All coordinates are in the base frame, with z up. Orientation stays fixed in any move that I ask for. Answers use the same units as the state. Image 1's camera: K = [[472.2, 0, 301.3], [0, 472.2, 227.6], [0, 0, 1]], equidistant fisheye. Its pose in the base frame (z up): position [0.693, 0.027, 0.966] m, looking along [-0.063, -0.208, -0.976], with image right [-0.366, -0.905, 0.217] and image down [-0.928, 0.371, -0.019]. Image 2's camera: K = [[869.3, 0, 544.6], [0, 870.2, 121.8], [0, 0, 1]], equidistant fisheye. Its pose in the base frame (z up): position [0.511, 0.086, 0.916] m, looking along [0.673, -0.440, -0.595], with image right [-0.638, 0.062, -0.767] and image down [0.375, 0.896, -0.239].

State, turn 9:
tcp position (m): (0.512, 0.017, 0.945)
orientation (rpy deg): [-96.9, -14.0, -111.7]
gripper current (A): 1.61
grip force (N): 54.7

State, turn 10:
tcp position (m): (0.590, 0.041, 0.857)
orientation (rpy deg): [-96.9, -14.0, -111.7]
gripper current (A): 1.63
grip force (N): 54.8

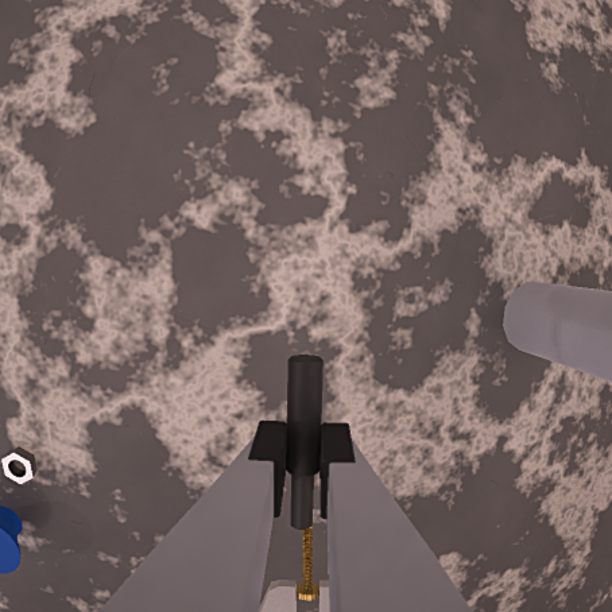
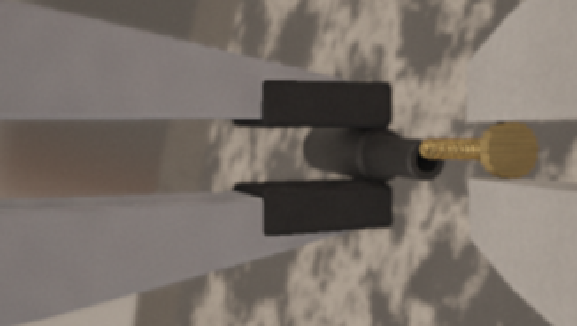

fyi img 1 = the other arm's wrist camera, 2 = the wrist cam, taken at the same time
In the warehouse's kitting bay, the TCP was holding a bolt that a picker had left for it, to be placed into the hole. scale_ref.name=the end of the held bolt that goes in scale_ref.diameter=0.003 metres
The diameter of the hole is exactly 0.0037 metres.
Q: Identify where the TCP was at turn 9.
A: (0.512, 0.017, 0.945)
